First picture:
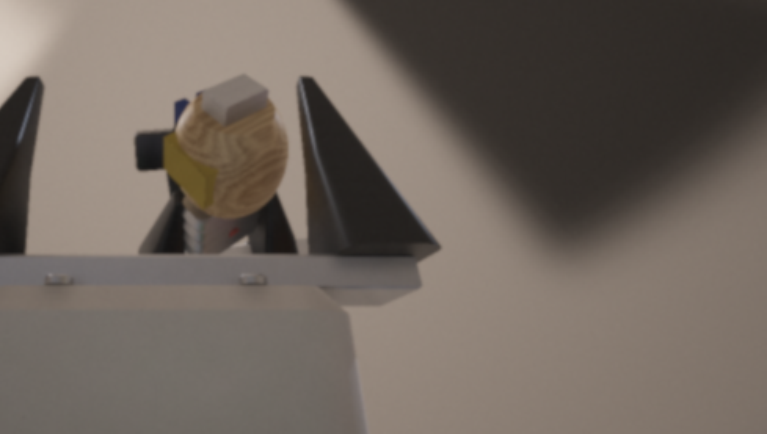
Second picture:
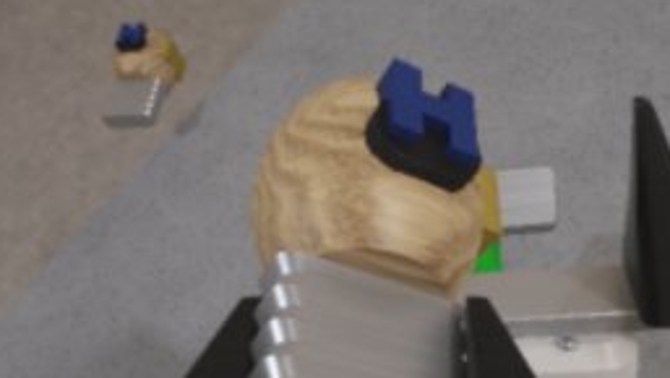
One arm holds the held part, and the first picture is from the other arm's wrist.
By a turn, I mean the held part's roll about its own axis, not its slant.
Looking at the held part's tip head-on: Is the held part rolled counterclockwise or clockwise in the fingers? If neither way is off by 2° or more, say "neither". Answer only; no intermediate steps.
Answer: counterclockwise
